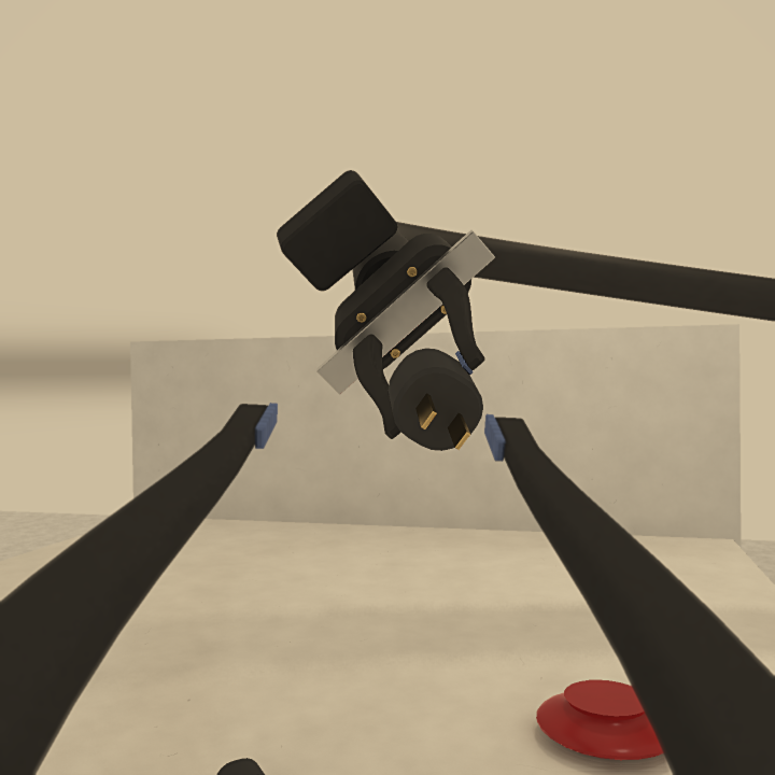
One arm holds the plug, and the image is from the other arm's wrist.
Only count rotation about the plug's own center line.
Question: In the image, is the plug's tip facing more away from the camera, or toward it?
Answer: Toward
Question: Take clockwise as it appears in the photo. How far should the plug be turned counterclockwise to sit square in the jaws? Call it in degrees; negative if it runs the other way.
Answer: -14
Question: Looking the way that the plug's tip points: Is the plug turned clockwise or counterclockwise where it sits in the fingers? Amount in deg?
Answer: Clockwise, 14 degrees
